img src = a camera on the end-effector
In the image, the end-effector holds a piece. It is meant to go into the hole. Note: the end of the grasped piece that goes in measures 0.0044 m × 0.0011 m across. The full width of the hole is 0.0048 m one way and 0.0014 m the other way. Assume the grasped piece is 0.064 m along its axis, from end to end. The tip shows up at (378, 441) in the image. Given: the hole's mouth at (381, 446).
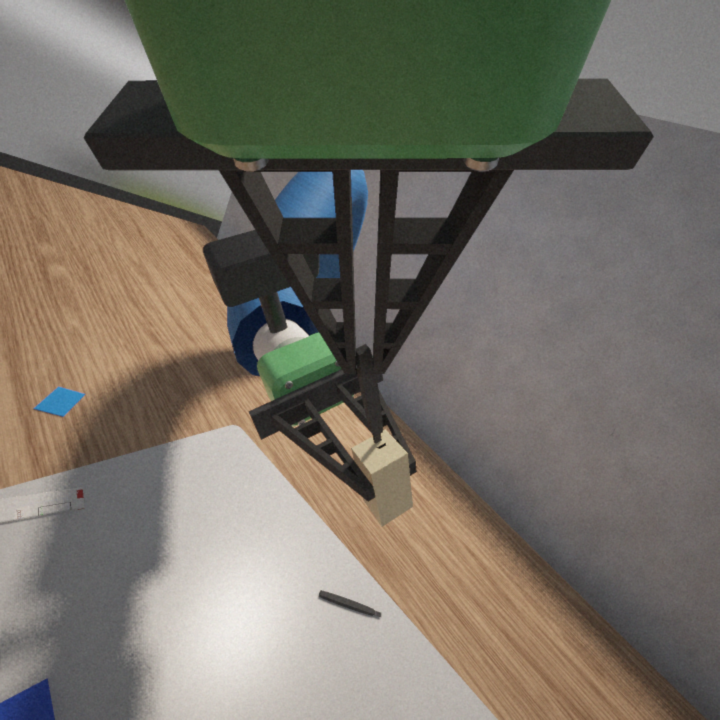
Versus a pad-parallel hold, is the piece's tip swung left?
no

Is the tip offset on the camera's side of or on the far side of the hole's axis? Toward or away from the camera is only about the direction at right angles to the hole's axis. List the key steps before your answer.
Tip at (378, 441), hole at (381, 446)
Gap along the axis ≈ 0.4 mm
Pushed straight in, it lands at (378, 441)
Its miss has a component of 4.9 px away from the camera
Scale that way ≈ 1.62 px/mm
Offset = 4.9 / 1.62 = 3.0 mm
So: far side

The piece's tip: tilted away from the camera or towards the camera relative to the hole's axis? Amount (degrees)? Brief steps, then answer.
If it were straight, the piece would be seen about 42° from end-on
It's seen about 29° from end-on
Its rear end leans 42 - 29 = 13° towards the camera, so its tip points away from the camera
So: away, 13 degrees
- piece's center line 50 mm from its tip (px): (367, 375)
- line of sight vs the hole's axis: 41 degrees
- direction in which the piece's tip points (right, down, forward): [0.12, 0.66, 0.74]
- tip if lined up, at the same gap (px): (381, 445)
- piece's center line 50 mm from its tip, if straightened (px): (363, 355)
